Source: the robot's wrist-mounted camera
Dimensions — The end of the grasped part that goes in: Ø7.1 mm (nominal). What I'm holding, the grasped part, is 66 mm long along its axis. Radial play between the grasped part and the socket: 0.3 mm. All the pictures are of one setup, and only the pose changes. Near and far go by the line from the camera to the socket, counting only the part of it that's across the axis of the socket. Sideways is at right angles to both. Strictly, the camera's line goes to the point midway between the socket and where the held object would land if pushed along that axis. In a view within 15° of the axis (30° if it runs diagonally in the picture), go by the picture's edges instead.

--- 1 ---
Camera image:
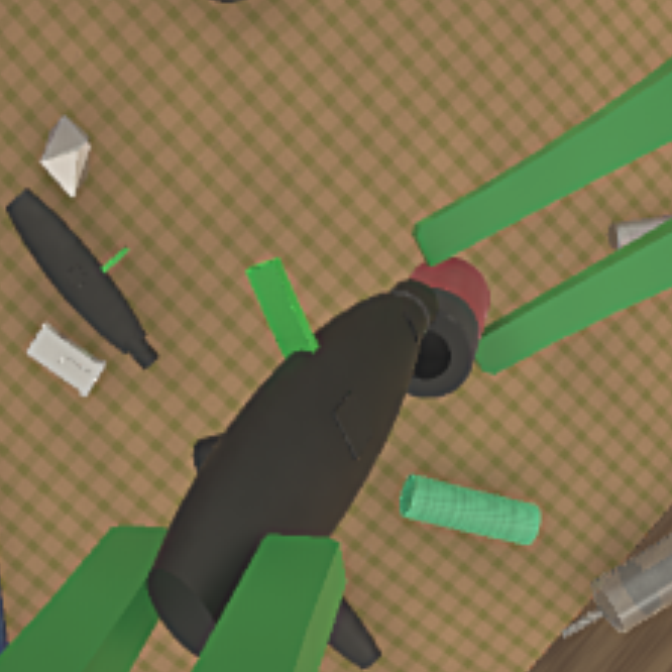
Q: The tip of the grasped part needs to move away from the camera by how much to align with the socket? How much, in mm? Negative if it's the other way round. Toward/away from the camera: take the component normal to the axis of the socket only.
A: 8
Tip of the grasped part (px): (413, 303)

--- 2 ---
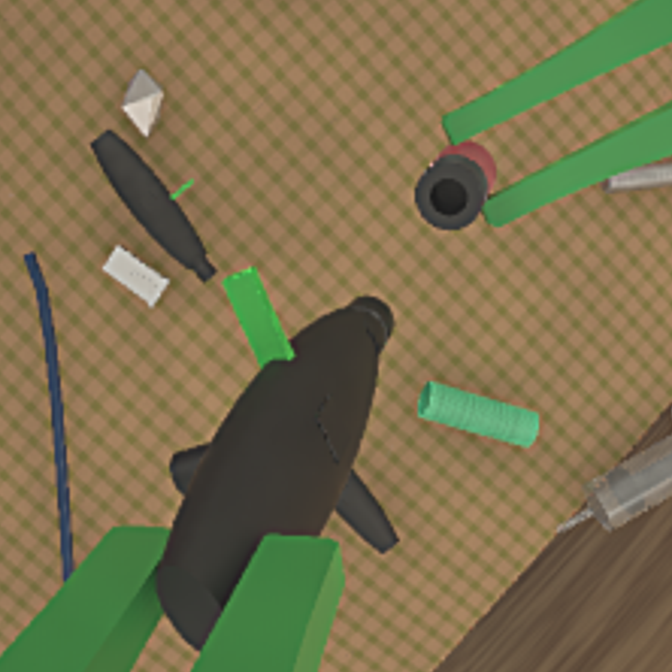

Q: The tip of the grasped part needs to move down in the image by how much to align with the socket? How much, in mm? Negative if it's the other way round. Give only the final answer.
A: 0
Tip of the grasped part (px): (369, 319)
